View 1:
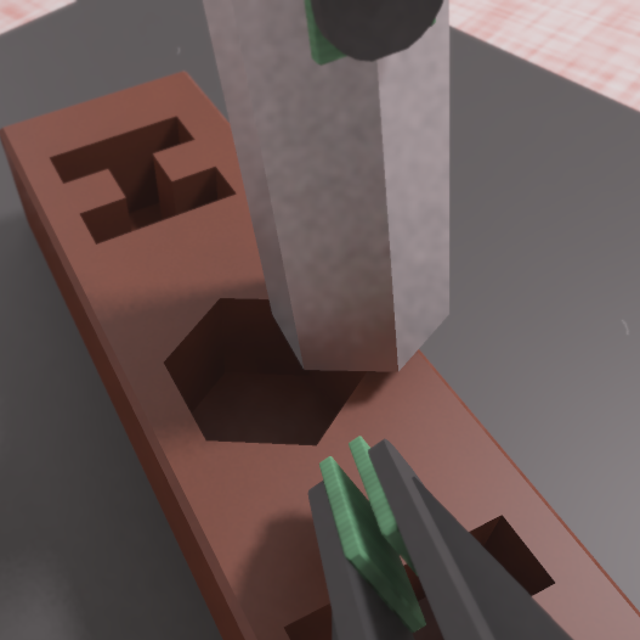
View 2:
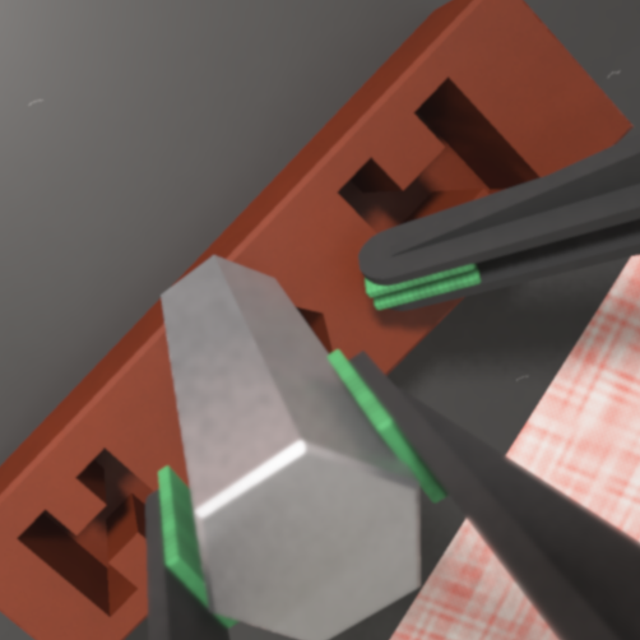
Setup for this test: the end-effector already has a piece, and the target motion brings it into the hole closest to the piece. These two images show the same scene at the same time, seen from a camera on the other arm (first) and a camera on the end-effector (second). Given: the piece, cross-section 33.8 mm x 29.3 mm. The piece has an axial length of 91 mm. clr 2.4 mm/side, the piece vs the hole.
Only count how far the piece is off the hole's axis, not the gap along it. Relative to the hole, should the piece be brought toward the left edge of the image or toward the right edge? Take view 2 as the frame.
It should be brought toward the right edge.
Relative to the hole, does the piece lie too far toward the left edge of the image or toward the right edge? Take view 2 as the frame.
It lies too far toward the left edge.
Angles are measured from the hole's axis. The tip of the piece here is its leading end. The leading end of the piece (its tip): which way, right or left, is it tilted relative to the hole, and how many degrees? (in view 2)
Right, 3°
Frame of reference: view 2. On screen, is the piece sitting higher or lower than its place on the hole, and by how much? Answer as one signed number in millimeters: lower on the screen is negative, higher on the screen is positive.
+14 mm
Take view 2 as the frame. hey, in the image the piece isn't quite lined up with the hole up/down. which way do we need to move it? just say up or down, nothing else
down
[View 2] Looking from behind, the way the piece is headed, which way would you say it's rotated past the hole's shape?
Clockwise.
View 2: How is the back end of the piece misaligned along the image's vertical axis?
Tilted down
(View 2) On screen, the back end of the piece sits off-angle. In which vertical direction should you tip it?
Up
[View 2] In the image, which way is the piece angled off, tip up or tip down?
Tip up
